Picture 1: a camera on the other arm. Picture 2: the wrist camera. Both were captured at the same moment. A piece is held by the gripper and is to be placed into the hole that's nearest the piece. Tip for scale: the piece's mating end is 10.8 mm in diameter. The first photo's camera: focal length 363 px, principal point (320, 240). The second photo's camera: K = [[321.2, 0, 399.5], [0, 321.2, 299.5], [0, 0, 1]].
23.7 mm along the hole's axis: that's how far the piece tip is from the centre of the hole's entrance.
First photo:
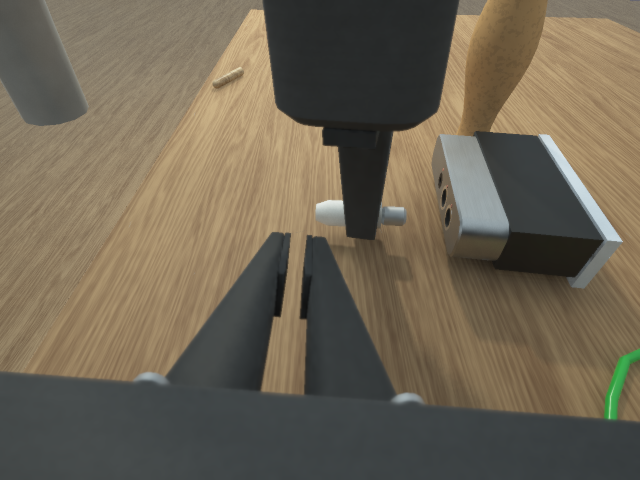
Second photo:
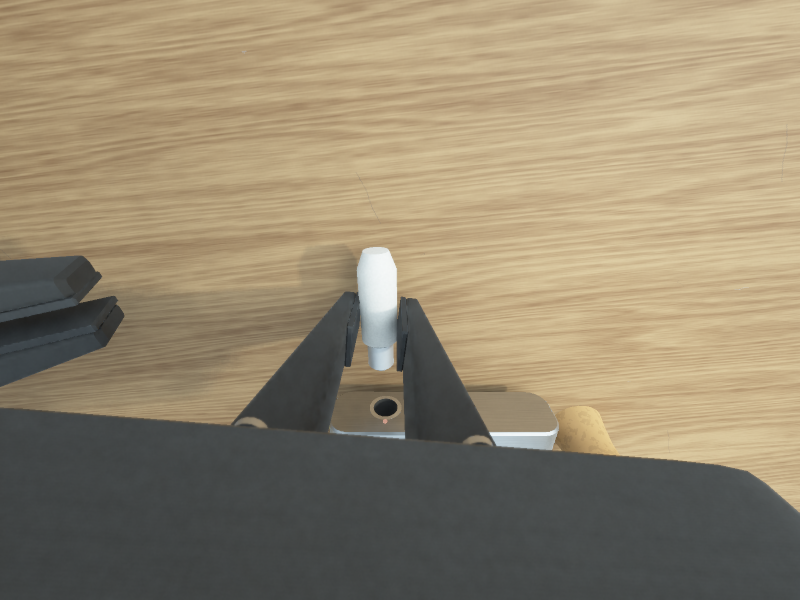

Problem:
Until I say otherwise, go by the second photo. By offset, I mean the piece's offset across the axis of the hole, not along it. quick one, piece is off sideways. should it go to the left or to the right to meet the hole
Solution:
to the right
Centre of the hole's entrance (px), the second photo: (385, 407)

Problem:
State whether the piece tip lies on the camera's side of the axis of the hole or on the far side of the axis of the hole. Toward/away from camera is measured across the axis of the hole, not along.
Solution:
Far side

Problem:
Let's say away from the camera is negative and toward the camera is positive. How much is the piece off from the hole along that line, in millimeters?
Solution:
-1.0 mm

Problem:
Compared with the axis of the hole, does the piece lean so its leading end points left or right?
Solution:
Right

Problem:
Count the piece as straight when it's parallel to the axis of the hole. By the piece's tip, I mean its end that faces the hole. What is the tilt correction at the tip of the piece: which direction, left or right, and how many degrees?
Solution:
Left, 2°
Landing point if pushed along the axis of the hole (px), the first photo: (447, 220)
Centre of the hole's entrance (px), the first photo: (447, 217)
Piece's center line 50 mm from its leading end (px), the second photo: (375, 253)
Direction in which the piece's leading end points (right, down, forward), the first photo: [1.00, 0.06, -0.08]
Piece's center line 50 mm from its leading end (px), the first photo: (318, 212)
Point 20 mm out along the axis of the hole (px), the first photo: (412, 214)
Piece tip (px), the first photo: (405, 216)
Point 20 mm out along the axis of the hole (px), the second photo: (385, 373)
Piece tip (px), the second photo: (381, 365)

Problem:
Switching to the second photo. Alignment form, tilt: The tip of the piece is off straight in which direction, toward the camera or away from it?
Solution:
The tip is off straight by 2° toward the camera.
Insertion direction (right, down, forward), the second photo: [-0.01, 0.89, 0.45]
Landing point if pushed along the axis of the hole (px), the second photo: (382, 405)

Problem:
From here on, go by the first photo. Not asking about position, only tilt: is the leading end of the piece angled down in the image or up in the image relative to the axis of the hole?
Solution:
Up

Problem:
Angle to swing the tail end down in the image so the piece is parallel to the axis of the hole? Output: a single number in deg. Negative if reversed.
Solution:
-3
